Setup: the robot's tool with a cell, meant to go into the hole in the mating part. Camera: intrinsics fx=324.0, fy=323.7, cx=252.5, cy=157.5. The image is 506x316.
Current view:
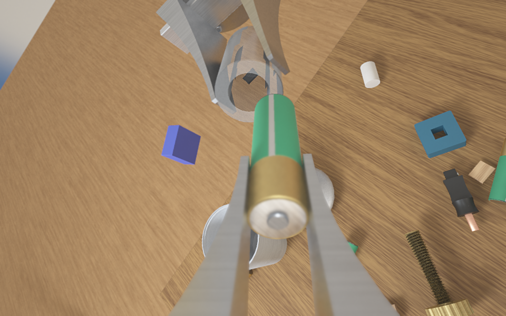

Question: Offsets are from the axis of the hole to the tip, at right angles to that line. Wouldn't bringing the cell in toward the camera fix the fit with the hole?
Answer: Yes
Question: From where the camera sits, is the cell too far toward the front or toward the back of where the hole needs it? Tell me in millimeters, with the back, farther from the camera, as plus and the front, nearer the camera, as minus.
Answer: +3.0 mm
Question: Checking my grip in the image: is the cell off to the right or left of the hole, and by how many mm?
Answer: Right, 12.3 mm
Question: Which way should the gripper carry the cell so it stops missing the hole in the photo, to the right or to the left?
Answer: It should carry it to the left.
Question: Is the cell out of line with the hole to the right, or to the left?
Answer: right
